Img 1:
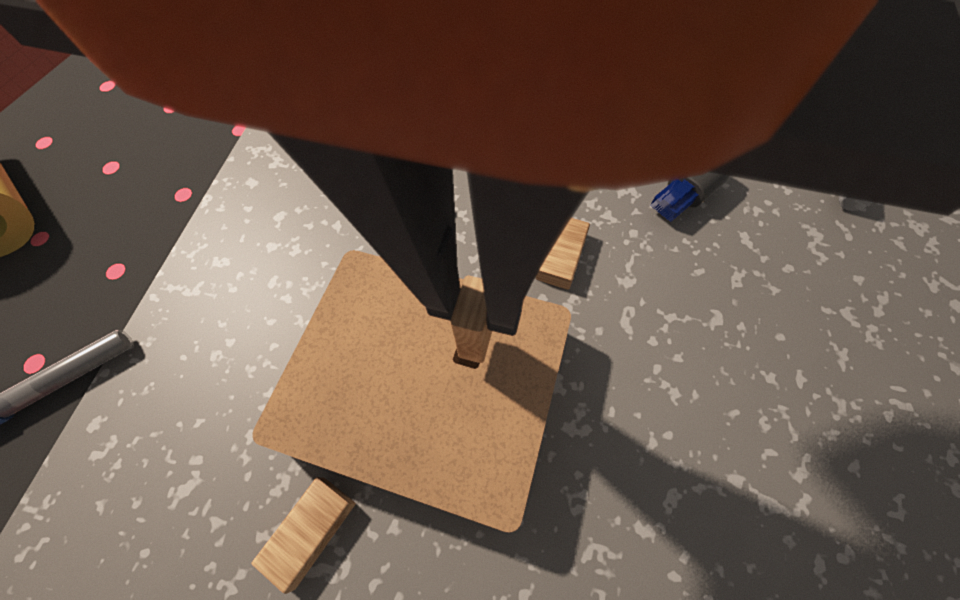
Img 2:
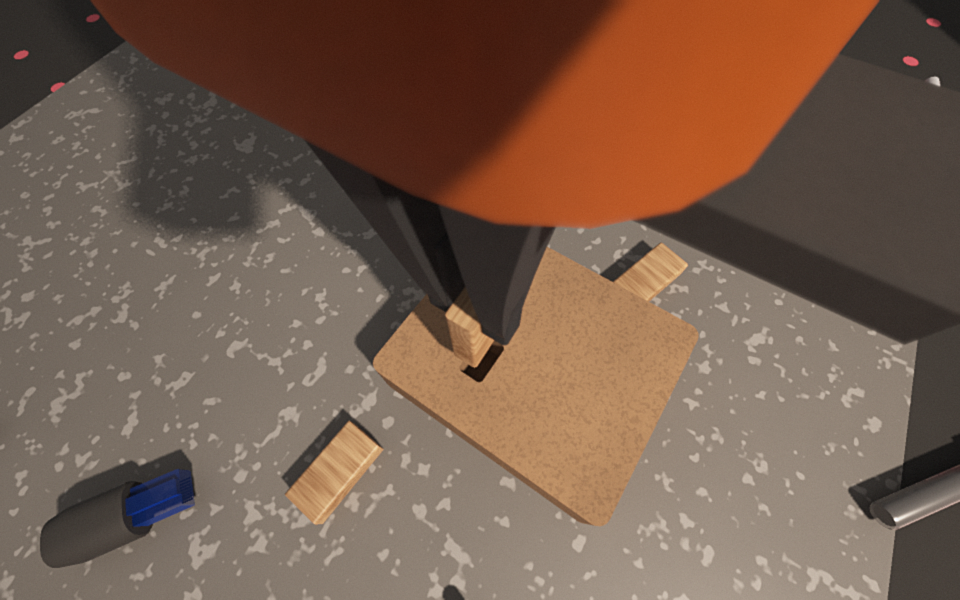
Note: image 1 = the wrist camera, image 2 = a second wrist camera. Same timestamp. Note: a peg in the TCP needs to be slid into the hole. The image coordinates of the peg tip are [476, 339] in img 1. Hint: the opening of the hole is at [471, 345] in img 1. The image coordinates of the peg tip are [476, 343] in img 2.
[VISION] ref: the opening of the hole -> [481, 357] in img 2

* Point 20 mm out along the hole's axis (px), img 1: [468, 323]
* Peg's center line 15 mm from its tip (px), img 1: [475, 322]
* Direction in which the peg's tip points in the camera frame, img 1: [0.01, 0.41, 0.91]
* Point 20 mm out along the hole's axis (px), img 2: [480, 336]
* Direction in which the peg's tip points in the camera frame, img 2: [0.01, 0.45, 0.89]
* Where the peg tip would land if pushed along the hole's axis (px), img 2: [477, 352]
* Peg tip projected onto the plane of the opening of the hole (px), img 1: [477, 348]

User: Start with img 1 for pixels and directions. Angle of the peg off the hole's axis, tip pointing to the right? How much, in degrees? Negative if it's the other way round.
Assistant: 0

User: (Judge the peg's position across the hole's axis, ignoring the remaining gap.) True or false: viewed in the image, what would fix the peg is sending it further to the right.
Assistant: False

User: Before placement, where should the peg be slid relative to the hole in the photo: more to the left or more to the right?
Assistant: It should be slid more to the left.

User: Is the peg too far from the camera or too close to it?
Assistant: Too close to the camera, by 1.5 mm.

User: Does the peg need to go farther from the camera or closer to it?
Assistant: Farther from the camera, by 1.5 mm.
